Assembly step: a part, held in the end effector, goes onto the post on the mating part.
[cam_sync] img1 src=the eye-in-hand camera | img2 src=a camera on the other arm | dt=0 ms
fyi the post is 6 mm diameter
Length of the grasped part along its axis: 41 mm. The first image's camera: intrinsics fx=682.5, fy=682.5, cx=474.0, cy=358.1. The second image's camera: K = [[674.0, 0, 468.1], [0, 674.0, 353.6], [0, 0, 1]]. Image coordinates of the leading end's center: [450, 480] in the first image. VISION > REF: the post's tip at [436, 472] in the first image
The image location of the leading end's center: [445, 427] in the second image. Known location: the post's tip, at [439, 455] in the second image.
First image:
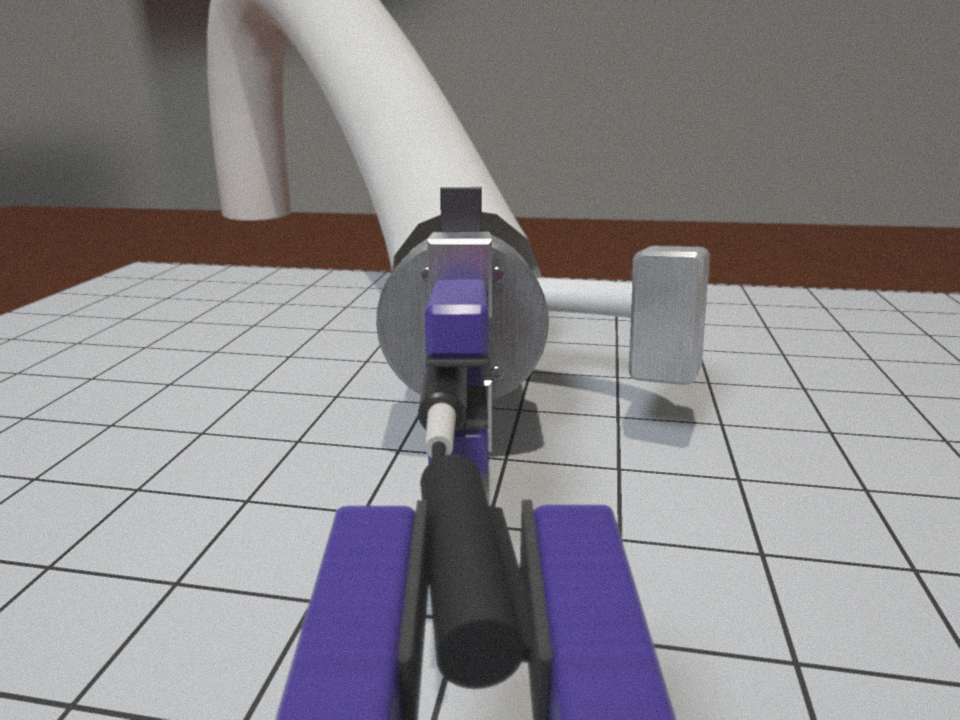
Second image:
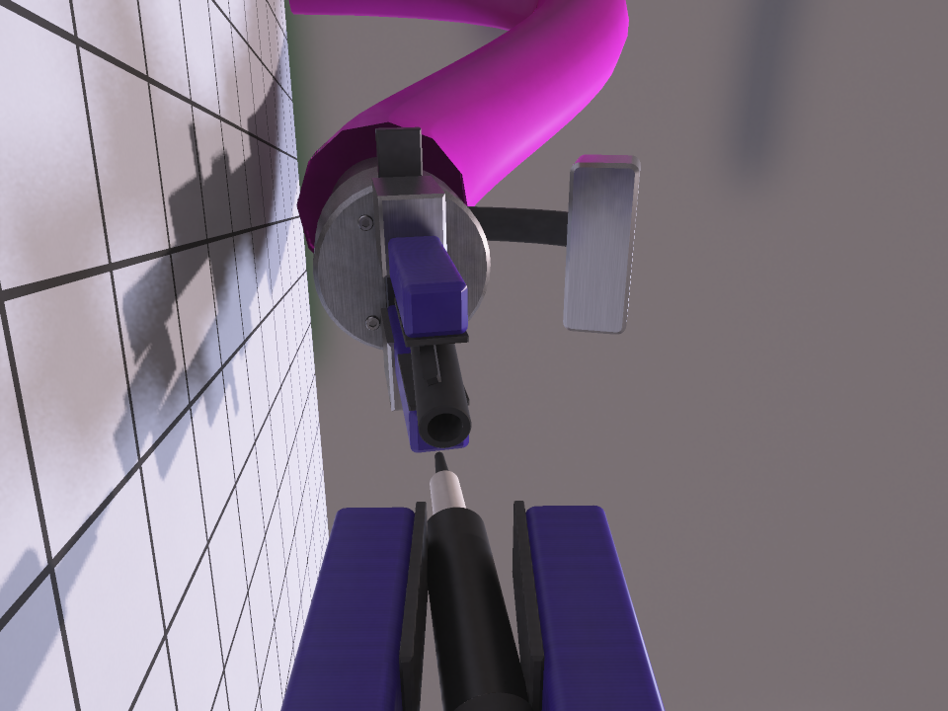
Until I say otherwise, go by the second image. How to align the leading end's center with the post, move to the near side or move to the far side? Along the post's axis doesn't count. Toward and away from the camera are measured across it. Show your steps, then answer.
The second image: leading end at [445, 427], post at [439, 455]
The first image: leading end at [450, 480], post at [436, 472]
Let g be the gap along the axis, d the offset away from the second image's camera, and s the offset to the right in the second image
s ≈ 2.3 mm
In the second image it looks 5.3 mm out along the axis: 0.54 g - 0.84 d + 0.01 s = 5.3
In the first image it looks 2.6 mm across the axis (right is positive): -1.0 d + 0.04 s = 2.6
Solving: g = 5.9 mm, d = -2.5 mm
Answer: Far side
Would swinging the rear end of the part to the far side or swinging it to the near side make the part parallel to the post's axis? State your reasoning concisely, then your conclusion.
Leading end at [445, 427]
30 mm back along its center line: [433, 353]
If it were straight, that would be at [431, 366]
The difference has a component of 12.9 px to the near side
At about 3.73 px/mm, that's 12.9 / 3.73 = 3.5 mm
Its rear end leans asin(3.5 / 30) = 7° that way, so its leading end points to the far side
Answer: Far side
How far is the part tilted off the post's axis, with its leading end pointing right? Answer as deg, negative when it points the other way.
-2
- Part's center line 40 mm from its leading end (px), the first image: [479, 649]
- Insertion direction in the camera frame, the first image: [0.00, -0.38, 0.93]
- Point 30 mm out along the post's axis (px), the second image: [426, 388]
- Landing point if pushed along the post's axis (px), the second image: [448, 442]
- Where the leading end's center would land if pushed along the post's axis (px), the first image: [451, 463]
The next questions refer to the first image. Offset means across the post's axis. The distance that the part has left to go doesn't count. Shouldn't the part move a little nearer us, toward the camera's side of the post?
No
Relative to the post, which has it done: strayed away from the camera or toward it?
toward
